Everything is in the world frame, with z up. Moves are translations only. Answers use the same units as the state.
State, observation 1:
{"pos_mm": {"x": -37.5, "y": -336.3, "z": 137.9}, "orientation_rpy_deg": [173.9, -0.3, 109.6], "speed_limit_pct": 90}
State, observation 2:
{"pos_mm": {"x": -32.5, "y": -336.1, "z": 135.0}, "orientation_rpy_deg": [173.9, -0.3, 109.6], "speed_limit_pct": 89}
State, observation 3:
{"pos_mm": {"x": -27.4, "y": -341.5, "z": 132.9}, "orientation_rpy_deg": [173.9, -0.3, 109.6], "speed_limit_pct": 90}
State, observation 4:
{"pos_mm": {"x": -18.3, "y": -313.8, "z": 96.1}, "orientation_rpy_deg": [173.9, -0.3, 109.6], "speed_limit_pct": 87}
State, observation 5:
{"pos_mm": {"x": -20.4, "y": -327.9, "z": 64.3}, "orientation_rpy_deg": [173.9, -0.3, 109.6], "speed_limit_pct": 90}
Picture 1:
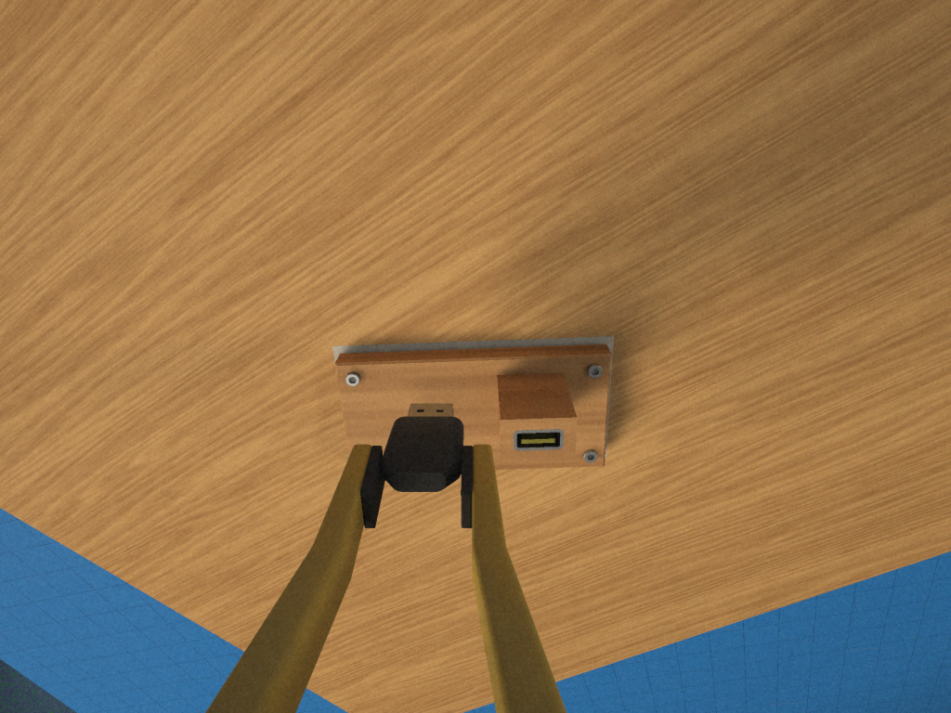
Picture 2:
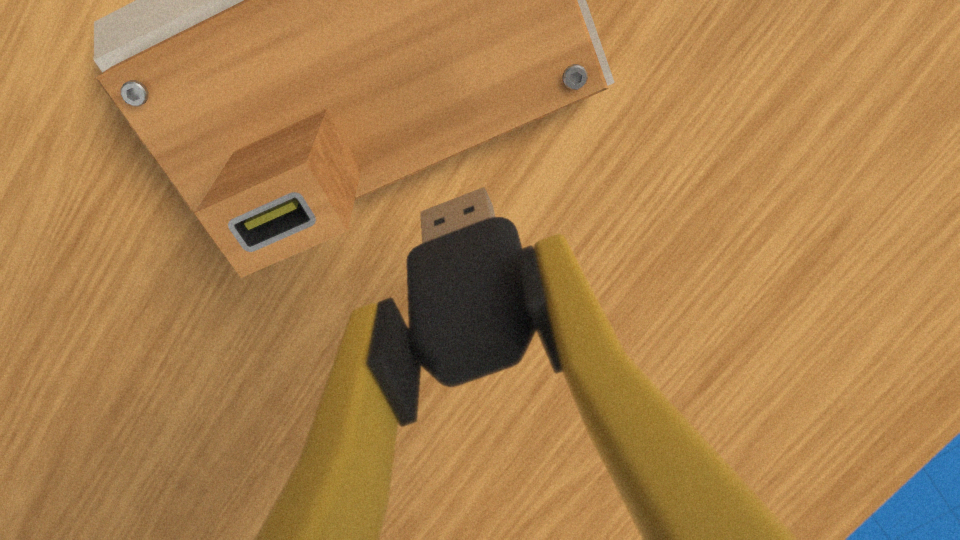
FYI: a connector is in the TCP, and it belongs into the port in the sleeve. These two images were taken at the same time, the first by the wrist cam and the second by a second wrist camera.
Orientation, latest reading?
[173.9, -0.3, 109.6]
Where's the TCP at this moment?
{"x": -20.4, "y": -327.9, "z": 64.3}
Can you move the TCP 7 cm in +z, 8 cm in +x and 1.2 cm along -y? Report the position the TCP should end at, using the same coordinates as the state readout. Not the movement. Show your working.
Now at {"x": -20.4, "y": -327.9, "z": 64.3}
Move by {"x": 80.0, "y": -12.0, "z": 70.0}
x: -20.4 + 80.0 = 59.6
y: -327.9 - 12.0 = -339.9
z: 64.3 + 70.0 = 134.3
Answer: {"x": 59.6, "y": -339.9, "z": 134.3}
